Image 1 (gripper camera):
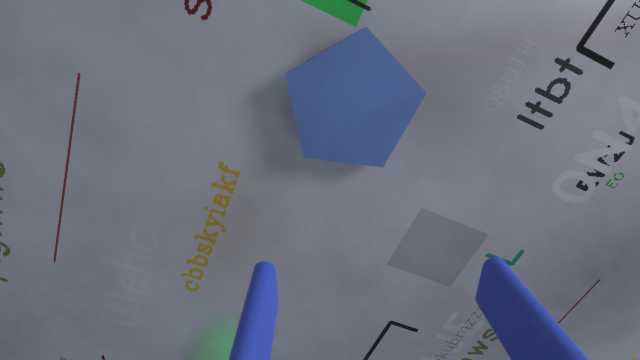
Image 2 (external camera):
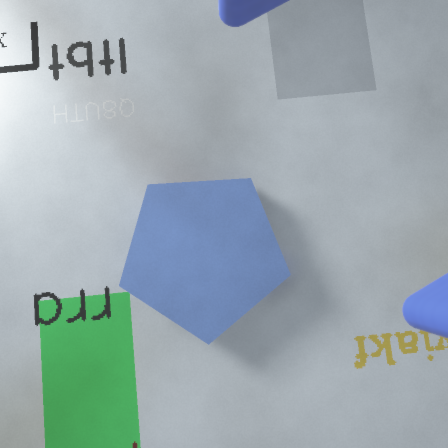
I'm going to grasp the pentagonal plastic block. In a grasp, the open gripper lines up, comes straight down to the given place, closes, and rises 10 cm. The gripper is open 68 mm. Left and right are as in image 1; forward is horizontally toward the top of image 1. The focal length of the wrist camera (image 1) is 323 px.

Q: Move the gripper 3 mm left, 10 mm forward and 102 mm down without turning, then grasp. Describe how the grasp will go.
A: It's held firmly, and lifts cleanly.
